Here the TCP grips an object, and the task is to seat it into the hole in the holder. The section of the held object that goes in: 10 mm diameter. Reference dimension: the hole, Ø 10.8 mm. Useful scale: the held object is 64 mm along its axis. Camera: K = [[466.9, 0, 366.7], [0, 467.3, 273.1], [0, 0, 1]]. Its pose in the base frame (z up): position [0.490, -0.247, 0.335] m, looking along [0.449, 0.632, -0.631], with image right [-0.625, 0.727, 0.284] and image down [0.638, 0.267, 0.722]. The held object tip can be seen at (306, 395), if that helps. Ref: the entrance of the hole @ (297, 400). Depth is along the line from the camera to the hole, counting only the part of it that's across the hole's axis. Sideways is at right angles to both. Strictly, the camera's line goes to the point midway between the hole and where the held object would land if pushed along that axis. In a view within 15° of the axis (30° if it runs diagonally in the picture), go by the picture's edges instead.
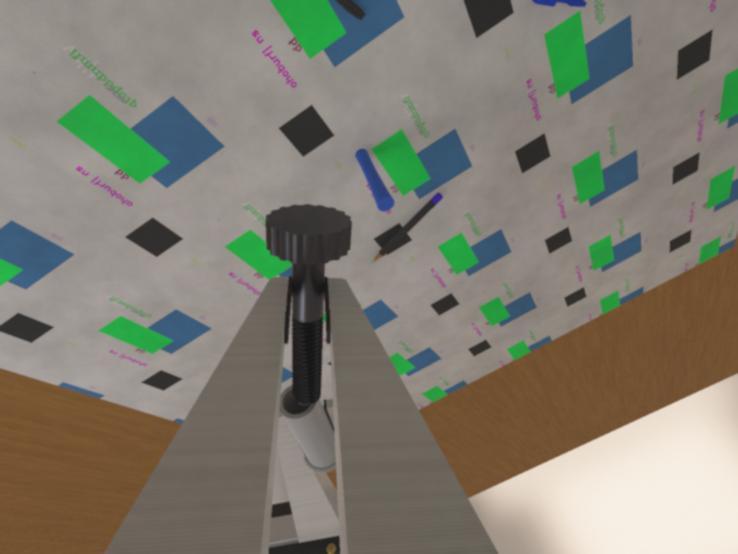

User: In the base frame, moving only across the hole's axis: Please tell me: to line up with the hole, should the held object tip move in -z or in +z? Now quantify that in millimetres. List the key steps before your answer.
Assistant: Move right ≈ -3.3 mm, along [-0.71, 0.67, -0.21]
Move away from the camera ≈ 1.4 mm, along [0.23, -0.07, -0.97]
z: -3.3 × -0.21 + 1.4 × -0.97 = -0.7 mm
Answer: -z, 0.7 mm
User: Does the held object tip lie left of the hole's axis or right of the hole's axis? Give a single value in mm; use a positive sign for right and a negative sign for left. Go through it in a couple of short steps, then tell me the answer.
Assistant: Tip at (306, 395), hole at (297, 400)
Gap along the axis ≈ 1.8 mm
Pushed straight in, it lands at (308, 398)
Its miss has a component of 9.9 px right
Scale that way ≈ 2.99 px/mm
Offset = 9.9 / 2.99 = 3.3 mm
Answer: +3.3
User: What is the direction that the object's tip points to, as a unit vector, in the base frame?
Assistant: [0.82, 0.48, 0.33]
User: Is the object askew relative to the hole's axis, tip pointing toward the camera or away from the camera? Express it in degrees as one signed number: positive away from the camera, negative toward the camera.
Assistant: -10
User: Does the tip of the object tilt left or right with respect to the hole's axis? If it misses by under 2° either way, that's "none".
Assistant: left
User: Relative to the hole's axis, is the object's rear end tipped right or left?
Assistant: right
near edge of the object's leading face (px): (312, 404)
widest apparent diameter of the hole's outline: 32 px
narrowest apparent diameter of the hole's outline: 26 px
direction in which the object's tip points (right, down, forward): [-0.07, 0.88, 0.46]
